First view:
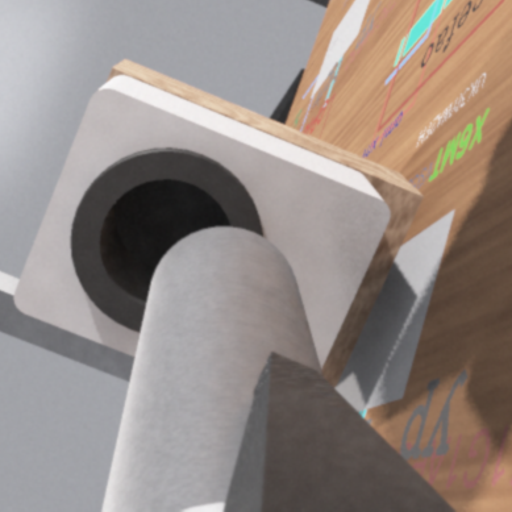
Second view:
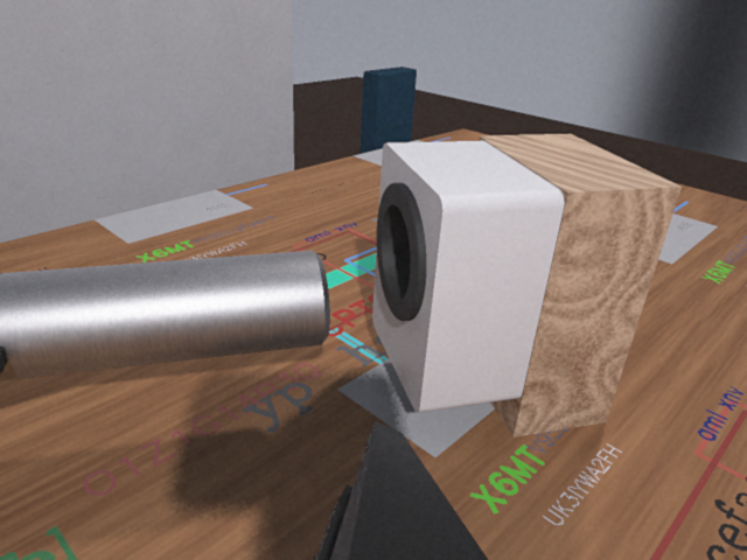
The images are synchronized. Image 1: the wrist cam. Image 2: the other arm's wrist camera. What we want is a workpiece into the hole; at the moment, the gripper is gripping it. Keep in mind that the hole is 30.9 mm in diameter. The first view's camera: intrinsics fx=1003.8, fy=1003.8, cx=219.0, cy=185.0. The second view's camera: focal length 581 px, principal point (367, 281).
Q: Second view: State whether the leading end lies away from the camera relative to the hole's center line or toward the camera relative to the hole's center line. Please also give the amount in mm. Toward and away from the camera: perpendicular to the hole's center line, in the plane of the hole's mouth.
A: Away, 6.4 mm

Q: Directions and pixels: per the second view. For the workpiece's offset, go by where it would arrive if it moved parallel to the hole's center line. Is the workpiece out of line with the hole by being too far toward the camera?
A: No

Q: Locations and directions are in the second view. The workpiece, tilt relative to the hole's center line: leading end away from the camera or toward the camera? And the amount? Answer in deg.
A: 0°

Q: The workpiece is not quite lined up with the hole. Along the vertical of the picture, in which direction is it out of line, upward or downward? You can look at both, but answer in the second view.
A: Downward

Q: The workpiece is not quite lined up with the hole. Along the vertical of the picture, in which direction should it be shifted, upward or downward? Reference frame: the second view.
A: Upward
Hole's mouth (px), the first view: (166, 245)
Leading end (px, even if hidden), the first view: (224, 296)
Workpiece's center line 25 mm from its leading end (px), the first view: (225, 337)
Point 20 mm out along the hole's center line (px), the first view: (161, 268)
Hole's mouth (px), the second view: (394, 252)
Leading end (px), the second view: (322, 297)
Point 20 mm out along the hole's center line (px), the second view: (333, 257)
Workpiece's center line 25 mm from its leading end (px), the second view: (243, 304)
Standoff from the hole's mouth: 23.7 mm
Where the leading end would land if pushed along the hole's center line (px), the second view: (392, 290)
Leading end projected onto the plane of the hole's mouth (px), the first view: (223, 266)
